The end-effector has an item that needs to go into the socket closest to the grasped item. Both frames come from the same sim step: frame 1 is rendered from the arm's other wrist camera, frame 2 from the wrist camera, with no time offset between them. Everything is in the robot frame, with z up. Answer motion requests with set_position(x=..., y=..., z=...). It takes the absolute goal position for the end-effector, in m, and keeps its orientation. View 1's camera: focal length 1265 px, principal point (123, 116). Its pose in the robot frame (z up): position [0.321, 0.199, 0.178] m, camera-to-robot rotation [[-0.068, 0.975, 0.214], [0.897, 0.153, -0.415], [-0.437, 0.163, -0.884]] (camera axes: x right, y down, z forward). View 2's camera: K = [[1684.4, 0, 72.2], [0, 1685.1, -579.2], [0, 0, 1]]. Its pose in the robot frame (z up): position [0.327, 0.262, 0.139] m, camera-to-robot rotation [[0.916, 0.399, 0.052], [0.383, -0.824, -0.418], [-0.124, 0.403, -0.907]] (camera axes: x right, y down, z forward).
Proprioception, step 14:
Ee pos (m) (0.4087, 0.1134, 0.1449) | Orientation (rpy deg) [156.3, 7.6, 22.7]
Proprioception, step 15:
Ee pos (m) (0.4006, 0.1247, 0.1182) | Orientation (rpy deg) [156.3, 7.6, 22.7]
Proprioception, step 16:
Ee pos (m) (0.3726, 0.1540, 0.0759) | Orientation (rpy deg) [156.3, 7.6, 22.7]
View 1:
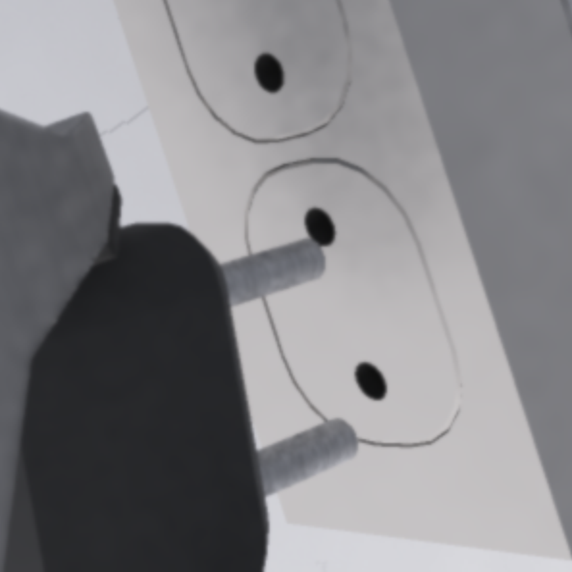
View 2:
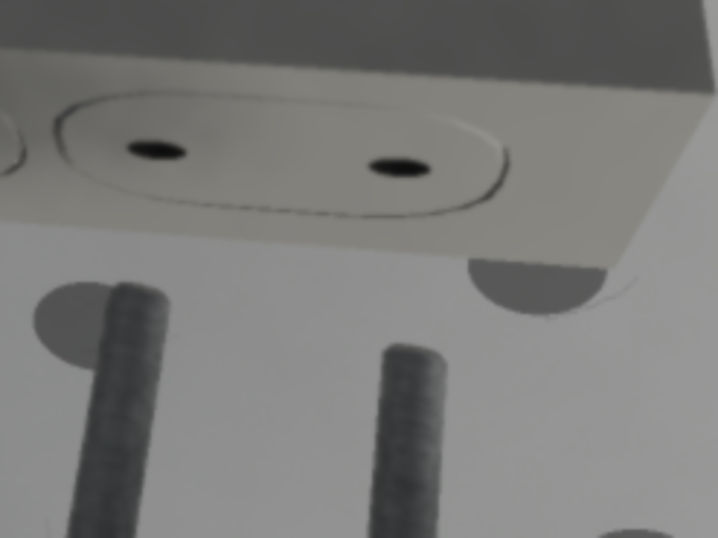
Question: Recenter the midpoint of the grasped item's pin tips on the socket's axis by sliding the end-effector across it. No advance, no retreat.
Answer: set_position(x=0.3764, y=0.1454, z=0.0713)

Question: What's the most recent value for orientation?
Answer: [156.3, 7.6, 22.7]

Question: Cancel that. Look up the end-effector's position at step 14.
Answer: (0.4087, 0.1134, 0.1449)
